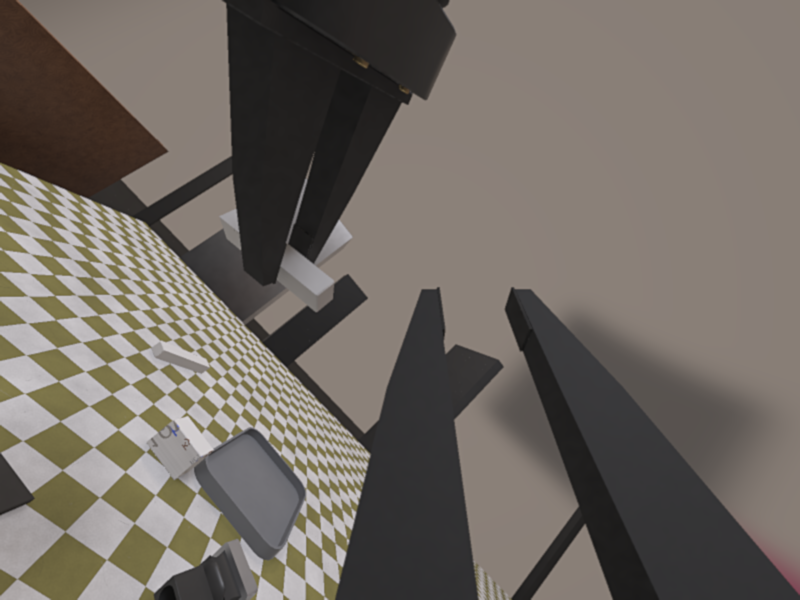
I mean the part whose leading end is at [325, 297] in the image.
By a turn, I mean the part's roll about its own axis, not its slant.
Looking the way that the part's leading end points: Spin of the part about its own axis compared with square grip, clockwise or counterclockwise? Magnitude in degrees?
clockwise, 23°
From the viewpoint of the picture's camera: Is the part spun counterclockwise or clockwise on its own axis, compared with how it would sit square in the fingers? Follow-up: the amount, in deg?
counterclockwise, 23°
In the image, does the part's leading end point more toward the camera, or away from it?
toward
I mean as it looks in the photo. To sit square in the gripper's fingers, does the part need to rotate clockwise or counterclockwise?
clockwise
